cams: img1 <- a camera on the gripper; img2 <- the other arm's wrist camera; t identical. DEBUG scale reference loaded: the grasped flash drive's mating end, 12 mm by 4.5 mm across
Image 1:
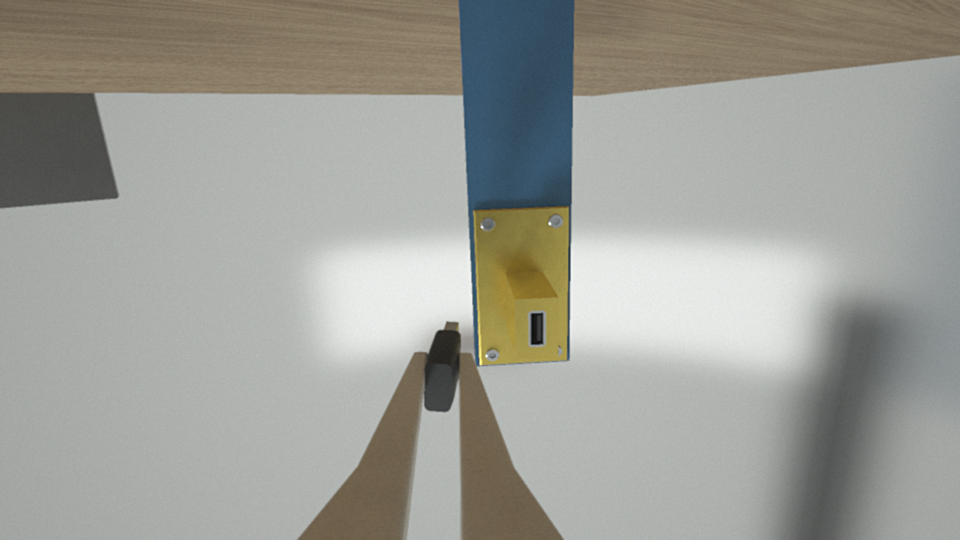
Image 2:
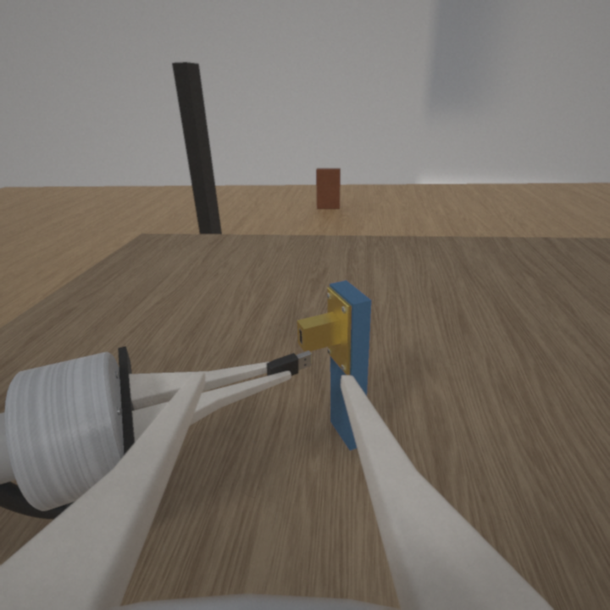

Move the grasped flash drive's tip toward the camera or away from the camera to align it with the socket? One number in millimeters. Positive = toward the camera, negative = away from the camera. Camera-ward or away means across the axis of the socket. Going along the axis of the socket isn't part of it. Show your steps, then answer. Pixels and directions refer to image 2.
Image 2: leading end at [310, 358], socket at [300, 336]
Image 1: leading end at [452, 337], socket at [537, 329]
Let g be the gap along the axis, d the offset away from image 2's camera, and s the offset downward in image 2
s ≈ 18.2 mm
In image 2 it looks -2.9 mm out along the axis: 0.95 g + 0.3 d - 0.01 s = -2.9
In image 1 it looks -28.0 mm across the axis (right is positive): 0.96 d - 0.27 s = -28.0
Solving: g = 4.7 mm, d = -24.0 mm
Answer: -24.0
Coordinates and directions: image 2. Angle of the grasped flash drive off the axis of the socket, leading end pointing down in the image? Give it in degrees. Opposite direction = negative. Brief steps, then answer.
Leading end at [310, 358]
30 mm back along its center line: [274, 370]
If it were straight, that would be at [272, 368]
The difference has a component of 2.7 px down in the image
At about 1.37 px/mm, that's 2.7 / 1.37 = 2.0 mm
Its rear end leans asin(2.0 / 30) = 4° that way, so its leading end points up in the image
Answer: -4
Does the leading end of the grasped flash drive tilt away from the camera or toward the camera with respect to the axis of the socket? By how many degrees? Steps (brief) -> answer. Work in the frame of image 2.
If it were straight, the grasped flash drive would be seen about 72° from end-on
It's seen about 67° from end-on
Its rear end leans 72 - 67 = 5° toward the camera, so its leading end points away from the camera
Answer: 5 degrees away
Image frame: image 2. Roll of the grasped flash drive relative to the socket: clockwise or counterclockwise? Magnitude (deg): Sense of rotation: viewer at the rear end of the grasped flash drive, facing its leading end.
5 degrees clockwise
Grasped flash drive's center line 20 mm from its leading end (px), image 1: [444, 364]
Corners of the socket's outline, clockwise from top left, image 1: [530, 313], [543, 312], [543, 344], [530, 345]
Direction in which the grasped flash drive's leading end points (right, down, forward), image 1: [0.06, -0.27, 0.96]
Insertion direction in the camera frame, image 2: [0.92, -0.21, 0.33]
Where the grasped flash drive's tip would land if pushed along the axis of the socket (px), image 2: [315, 356]
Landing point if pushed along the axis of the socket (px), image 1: [452, 332]
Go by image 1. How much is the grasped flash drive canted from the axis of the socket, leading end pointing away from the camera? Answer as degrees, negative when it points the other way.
+1
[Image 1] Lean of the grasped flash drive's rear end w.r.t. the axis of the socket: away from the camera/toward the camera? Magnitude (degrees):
1 degree toward
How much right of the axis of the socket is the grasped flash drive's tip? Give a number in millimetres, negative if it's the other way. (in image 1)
-29.7
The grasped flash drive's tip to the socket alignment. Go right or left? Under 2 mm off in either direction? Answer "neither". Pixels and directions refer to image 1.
Right
